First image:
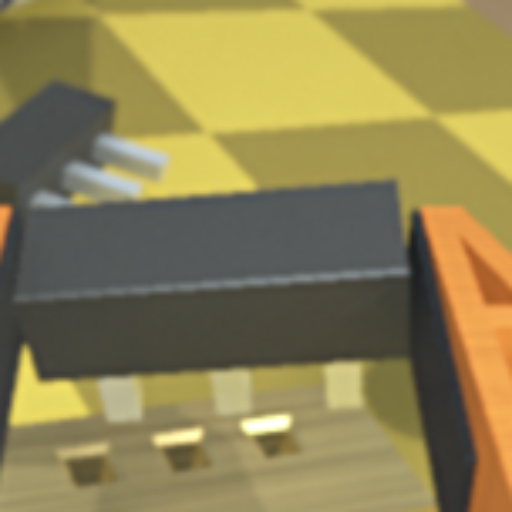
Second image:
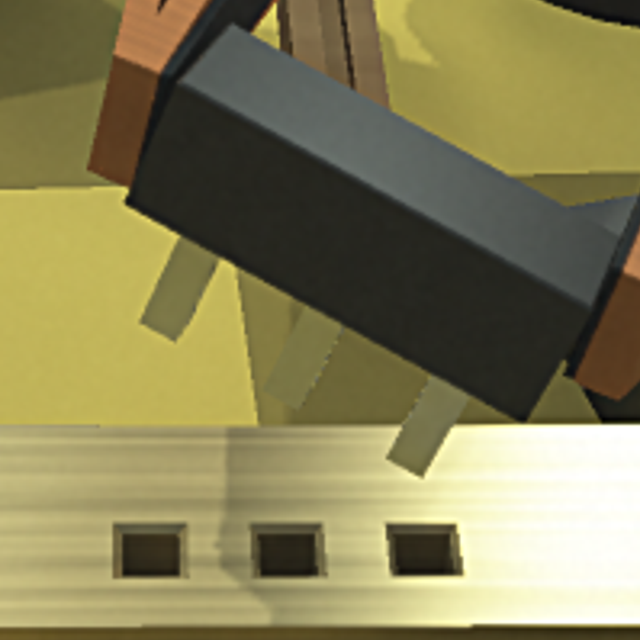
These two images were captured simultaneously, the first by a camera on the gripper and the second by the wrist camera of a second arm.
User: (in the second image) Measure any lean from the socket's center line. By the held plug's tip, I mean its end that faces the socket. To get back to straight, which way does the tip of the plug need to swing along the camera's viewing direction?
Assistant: Away from the camera
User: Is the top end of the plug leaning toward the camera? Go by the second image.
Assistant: No
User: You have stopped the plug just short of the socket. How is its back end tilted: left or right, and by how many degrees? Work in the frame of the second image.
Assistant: Right, 19°
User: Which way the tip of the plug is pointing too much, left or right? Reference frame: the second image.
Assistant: It points too much to the left.
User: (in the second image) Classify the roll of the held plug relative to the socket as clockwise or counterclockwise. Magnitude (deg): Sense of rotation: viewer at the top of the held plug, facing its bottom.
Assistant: 23° clockwise
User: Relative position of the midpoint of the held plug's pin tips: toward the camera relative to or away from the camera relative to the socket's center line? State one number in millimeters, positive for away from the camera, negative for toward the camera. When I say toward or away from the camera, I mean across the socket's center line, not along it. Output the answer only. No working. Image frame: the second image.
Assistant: 6
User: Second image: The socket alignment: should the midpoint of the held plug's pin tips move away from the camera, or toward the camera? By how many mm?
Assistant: 6 mm toward
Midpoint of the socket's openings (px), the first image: (187, 451)
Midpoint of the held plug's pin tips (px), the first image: (233, 401)
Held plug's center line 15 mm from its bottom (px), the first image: (219, 308)
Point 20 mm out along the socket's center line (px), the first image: (217, 315)
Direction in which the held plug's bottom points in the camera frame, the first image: [0.11, 0.68, 0.73]
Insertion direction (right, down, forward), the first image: [-0.18, 0.81, 0.56]
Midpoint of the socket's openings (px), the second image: (288, 550)
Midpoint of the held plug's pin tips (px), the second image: (286, 390)
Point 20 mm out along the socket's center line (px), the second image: (301, 386)
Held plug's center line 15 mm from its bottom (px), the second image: (356, 257)
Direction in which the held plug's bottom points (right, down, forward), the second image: [-0.39, 0.74, 0.56]
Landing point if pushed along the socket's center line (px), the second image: (278, 495)
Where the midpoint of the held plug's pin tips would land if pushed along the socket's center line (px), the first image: (213, 488)
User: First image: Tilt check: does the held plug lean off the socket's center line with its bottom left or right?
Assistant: Right
